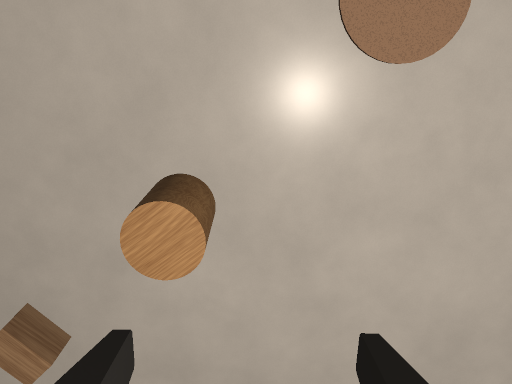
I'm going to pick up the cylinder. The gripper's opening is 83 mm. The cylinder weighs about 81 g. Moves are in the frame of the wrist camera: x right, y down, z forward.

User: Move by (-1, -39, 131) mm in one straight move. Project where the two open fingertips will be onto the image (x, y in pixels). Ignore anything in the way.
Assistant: (189, 218) and (307, 221)

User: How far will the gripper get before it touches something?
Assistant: About 94 mm
